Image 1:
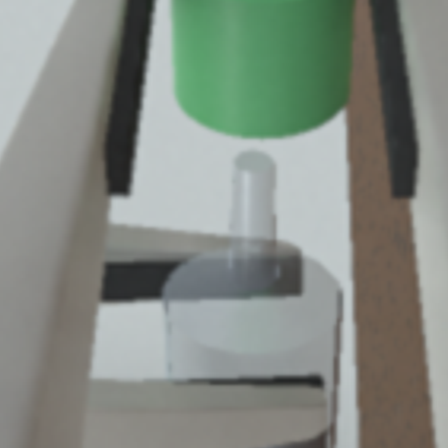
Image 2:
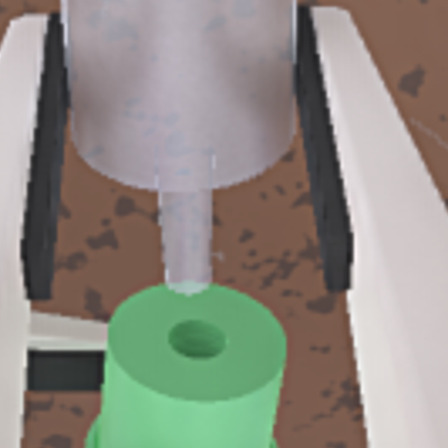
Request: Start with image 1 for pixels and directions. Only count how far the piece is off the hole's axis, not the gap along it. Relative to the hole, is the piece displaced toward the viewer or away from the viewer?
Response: Toward the viewer
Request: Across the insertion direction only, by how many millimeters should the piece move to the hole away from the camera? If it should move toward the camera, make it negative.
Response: +1.8 mm
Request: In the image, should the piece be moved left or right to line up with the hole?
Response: Right
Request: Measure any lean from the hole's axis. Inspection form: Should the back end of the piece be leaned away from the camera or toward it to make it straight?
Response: The back end should be leaned 6.6° away from the camera.
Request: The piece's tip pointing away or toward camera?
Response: away
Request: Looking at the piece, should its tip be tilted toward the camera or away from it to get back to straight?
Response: toward
